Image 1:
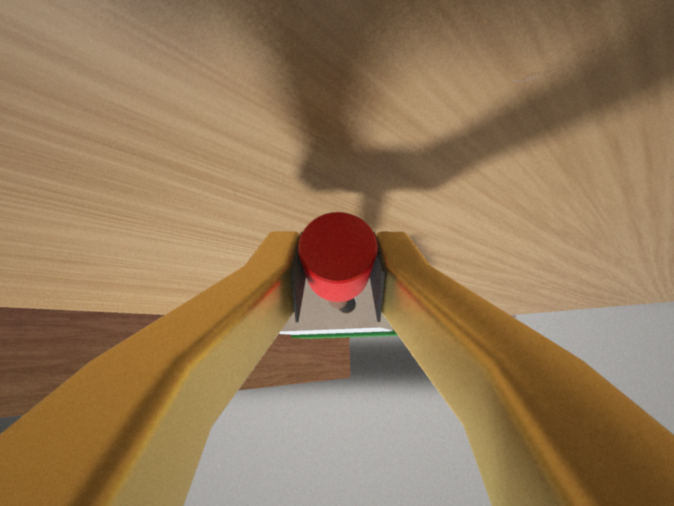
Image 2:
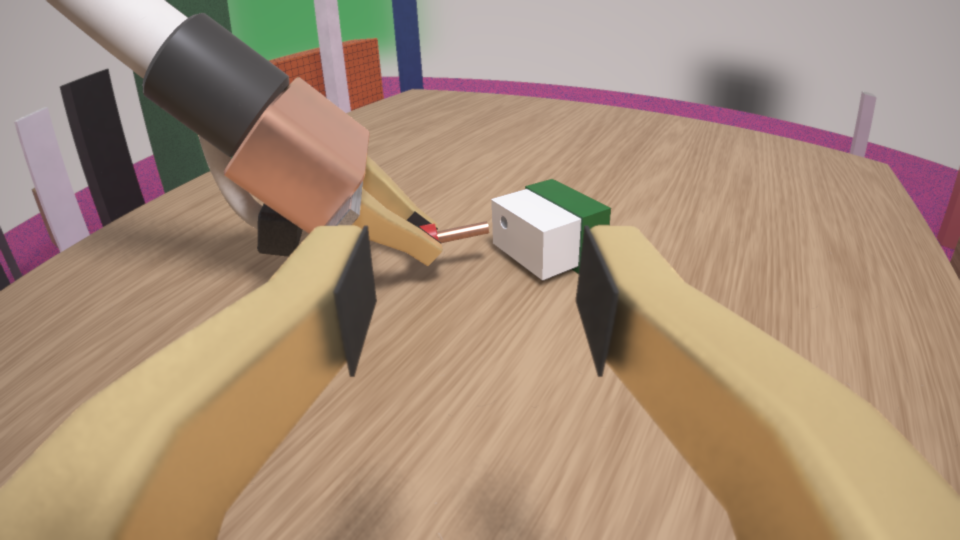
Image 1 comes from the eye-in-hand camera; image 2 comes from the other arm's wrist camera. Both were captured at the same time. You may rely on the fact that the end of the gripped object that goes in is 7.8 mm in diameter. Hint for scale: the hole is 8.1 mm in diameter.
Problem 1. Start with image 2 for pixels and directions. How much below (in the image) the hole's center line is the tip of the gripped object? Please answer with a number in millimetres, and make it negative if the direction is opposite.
0
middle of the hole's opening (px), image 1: (346, 303)
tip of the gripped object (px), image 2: (487, 227)
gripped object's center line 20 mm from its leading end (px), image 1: (337, 282)
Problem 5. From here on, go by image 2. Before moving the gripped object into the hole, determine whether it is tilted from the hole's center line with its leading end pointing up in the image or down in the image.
down
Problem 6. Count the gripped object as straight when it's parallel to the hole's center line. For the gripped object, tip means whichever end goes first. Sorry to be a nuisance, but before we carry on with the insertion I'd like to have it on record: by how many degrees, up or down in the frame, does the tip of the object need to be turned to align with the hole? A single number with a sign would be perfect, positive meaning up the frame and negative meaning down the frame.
+6°
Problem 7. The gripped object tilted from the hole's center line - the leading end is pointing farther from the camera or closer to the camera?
closer
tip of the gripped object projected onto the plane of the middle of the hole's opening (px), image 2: (503, 222)
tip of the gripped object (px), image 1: (337, 298)
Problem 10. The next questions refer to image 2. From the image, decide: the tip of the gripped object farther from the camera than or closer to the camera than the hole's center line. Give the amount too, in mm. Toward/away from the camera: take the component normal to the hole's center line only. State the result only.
1 mm farther
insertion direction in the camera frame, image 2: [0.86, -0.31, 0.41]
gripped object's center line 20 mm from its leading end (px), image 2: (455, 233)
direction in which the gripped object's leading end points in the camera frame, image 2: [0.98, -0.21, 0.07]
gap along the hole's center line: 11 mm
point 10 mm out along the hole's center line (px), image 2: (490, 226)
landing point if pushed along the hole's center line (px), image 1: (347, 302)
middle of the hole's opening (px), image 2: (503, 222)
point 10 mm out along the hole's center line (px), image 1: (337, 300)
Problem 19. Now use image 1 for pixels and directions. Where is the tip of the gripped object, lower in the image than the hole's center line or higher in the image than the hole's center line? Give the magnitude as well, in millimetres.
1 mm higher
